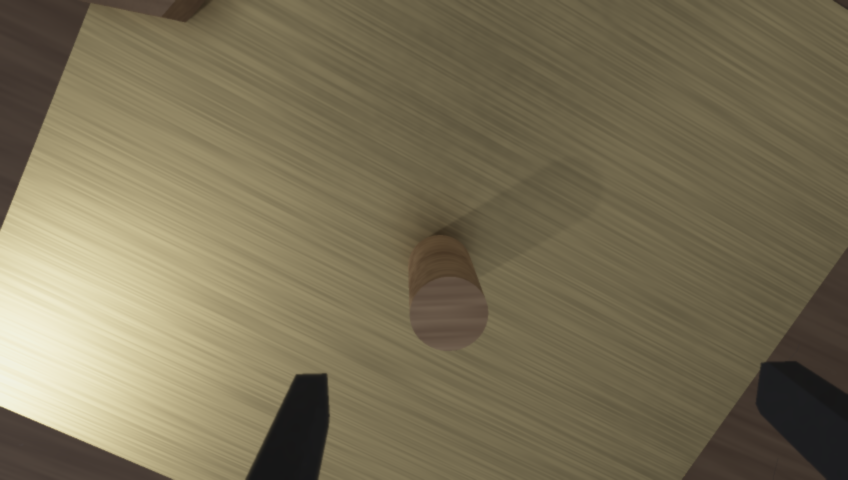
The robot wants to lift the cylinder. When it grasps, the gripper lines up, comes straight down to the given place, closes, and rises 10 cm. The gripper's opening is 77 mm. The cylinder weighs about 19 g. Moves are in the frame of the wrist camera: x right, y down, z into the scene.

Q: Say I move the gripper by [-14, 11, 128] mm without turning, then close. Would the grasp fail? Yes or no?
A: Yes
